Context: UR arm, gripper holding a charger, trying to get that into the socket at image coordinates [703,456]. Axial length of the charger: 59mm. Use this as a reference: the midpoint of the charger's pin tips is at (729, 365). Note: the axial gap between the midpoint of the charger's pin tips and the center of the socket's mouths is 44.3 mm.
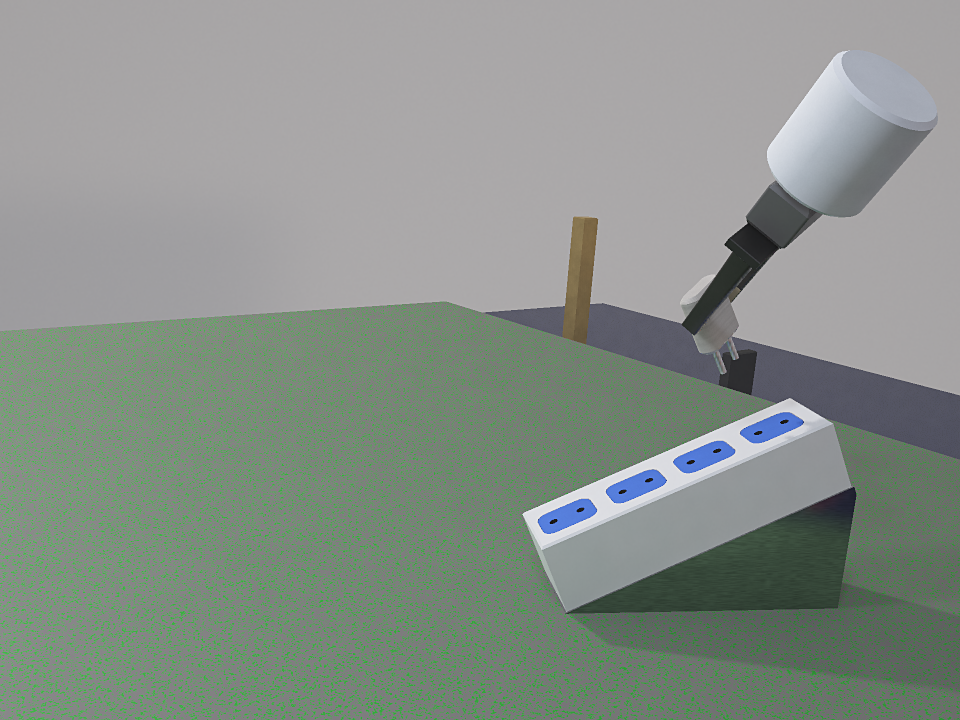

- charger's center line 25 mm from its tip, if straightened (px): (719, 331)

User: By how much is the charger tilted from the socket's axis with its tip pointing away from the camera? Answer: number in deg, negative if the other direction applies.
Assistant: +1

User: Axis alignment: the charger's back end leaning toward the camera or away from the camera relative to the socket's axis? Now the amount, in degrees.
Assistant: 1 deg toward

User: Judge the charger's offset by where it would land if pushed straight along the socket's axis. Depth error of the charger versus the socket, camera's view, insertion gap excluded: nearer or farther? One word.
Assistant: farther

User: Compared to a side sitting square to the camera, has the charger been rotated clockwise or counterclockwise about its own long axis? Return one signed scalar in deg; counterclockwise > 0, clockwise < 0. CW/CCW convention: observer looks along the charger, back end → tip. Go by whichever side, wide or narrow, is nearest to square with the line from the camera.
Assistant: -34

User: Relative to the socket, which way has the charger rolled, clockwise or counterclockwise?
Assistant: counterclockwise

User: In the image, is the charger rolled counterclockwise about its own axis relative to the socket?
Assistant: yes
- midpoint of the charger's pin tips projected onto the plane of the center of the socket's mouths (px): (748, 424)
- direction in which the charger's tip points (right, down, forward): [0.41, 0.87, 0.28]

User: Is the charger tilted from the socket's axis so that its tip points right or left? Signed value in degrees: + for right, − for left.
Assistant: +3
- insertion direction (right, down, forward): [0.35, 0.89, 0.29]
